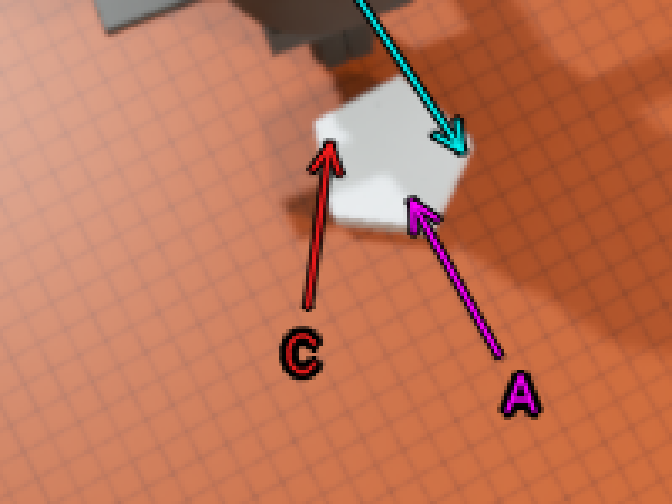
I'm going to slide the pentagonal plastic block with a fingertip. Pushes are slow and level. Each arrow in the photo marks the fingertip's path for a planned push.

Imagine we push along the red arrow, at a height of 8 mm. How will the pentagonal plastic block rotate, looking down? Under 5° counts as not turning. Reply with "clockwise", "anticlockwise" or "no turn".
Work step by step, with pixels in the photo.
The push goes from (307, 307) to (329, 145).
In the photo, it goes mostly up.
The center of mass is at (391, 160).
The push's line passes left of the center of mass.
Pushing up, left of the center of mass, turns it clockwise.
Answer: clockwise
